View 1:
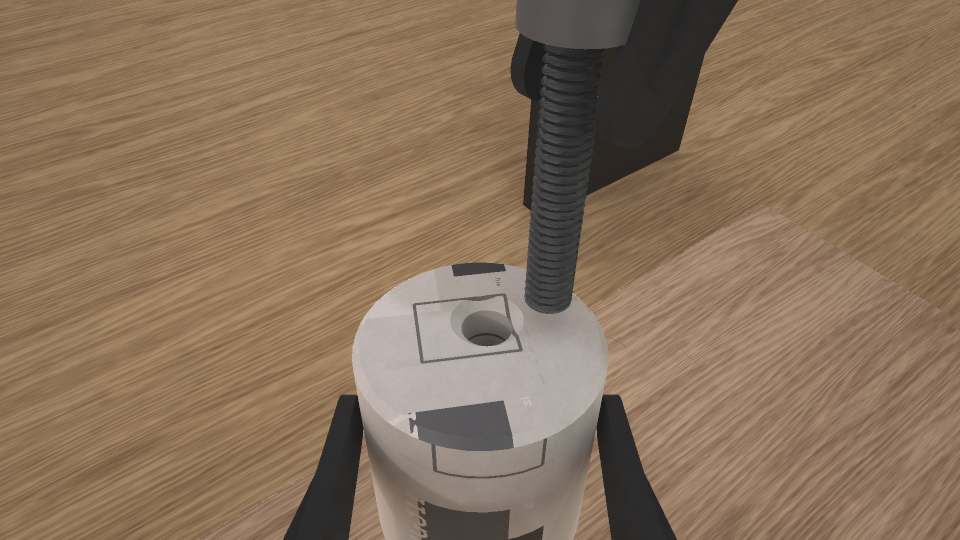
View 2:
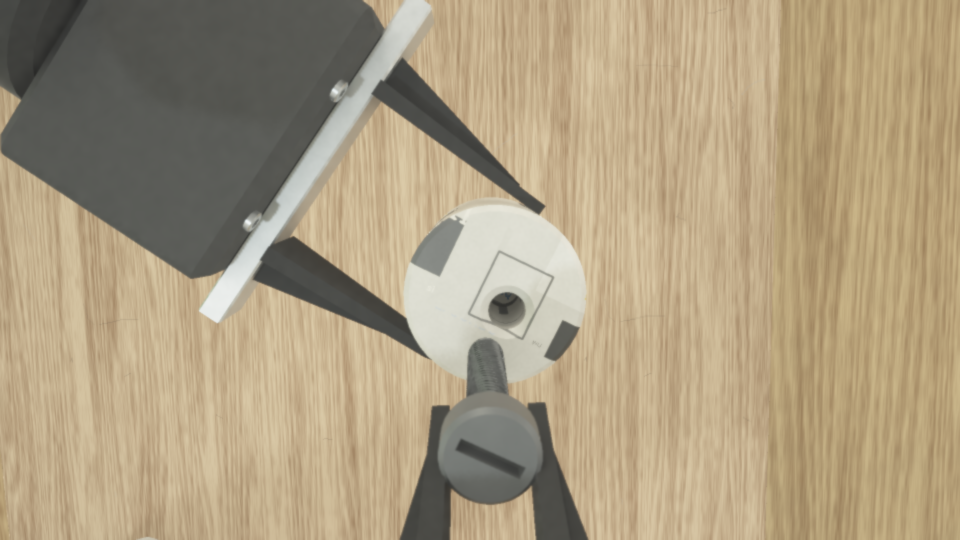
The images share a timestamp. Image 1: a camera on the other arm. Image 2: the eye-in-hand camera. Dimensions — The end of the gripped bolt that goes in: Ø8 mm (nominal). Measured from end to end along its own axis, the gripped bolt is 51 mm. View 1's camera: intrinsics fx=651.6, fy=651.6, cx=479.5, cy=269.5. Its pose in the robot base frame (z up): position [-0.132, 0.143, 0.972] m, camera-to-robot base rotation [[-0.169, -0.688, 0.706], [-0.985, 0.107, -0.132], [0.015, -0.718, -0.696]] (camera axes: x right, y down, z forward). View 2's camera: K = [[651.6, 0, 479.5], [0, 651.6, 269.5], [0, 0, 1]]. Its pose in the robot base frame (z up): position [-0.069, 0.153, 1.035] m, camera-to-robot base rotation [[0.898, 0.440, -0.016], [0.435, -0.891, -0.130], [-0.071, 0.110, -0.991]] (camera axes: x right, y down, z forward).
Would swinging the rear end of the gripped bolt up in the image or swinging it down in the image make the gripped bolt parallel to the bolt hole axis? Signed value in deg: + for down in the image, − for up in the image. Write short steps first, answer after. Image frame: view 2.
Tip at [485, 354]
50 mm back along its center line: [490, 455]
If it were straight, that would be at [489, 449]
The difference has a component of 6.4 px down in the image
At about 6.52 px/mm, that's 6.4 / 6.52 = 1.0 mm
Its rear end leans asin(1.0 / 50) = 1° that way, so its tip points up in the image
So: -1
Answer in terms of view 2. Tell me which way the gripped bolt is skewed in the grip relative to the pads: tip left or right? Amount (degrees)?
0°
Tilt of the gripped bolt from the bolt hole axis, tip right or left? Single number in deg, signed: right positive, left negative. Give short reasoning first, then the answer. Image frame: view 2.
Tip at [485, 354]
50 mm back along its center line: [490, 455]
If it were straight, that would be at [489, 449]
The difference has a component of 1.4 px right
At about 6.88 px/mm, that's 1.4 / 6.88 = 0.2 mm
Its rear end leans asin(0.2 / 50) = 0° that way
So: 0
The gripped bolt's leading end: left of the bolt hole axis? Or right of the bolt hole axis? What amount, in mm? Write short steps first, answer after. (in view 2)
Tip at [485, 354], bolt hole at [507, 312]
Gap along the axis ≈ 3.7 mm
Pushed straight in, it lands at [485, 349]
Its miss has a component of 21.6 px left
Scale that way ≈ 4.43 px/mm
Offset = 21.6 / 4.43 = 4.9 mm
So: Left, 4.9 mm
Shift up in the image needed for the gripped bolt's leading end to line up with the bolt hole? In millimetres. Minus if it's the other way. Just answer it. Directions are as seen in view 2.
8.7
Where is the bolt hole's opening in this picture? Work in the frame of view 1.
[487, 319]
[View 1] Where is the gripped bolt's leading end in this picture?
[547, 299]
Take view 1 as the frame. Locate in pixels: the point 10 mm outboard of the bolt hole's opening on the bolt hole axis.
[487, 273]
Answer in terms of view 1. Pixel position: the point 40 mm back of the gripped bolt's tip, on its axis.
[573, 59]
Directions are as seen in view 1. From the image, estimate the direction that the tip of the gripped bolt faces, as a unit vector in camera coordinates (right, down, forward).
[-0.02, 0.78, 0.62]
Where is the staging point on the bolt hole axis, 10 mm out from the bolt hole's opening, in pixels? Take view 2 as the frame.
[509, 322]
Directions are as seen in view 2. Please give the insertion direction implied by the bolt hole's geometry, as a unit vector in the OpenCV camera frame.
[0.00, -0.15, 0.99]
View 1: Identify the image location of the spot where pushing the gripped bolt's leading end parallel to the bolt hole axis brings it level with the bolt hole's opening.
[546, 315]
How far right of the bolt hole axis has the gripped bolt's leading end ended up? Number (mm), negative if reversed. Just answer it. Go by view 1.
9.8
